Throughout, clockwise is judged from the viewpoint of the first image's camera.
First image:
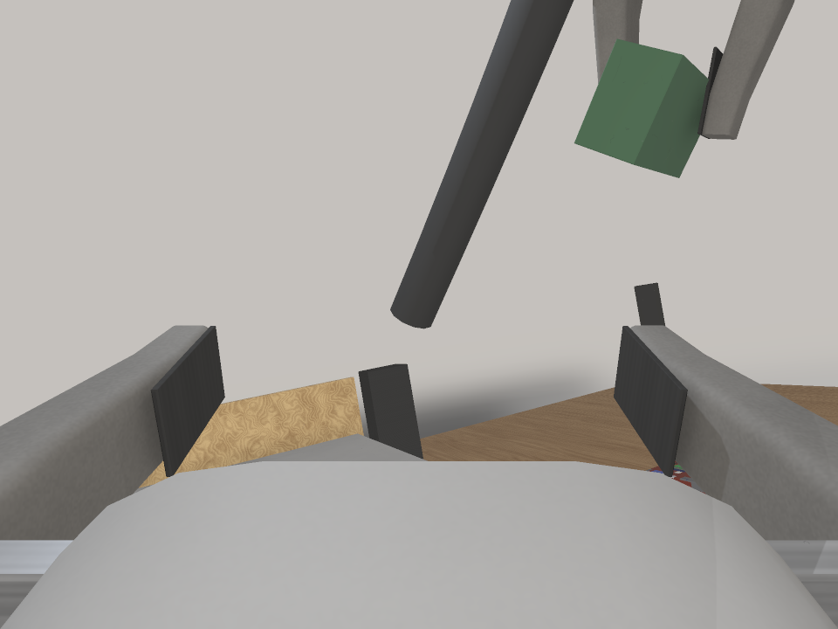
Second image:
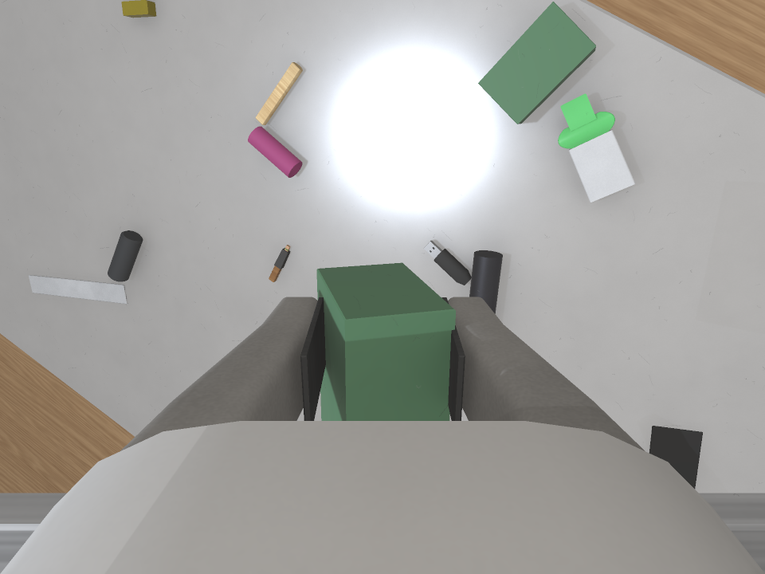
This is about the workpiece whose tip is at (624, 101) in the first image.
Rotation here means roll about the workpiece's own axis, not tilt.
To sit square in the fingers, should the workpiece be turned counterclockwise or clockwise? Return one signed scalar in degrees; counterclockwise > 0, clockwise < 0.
16

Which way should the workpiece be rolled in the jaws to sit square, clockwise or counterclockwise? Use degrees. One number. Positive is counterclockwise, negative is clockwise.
16

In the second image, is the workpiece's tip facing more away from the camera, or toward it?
Away
